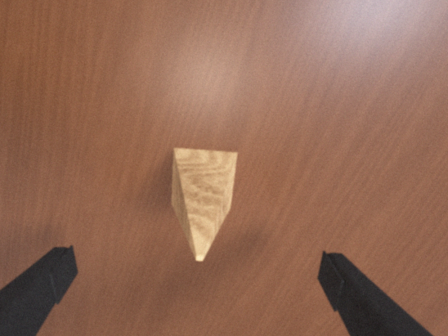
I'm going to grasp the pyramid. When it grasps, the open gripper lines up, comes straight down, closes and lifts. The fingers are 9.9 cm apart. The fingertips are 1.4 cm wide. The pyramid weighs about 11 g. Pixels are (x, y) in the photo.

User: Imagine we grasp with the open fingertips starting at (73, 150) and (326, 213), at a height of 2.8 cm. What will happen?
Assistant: It's held firmly, and lifts cleanly.
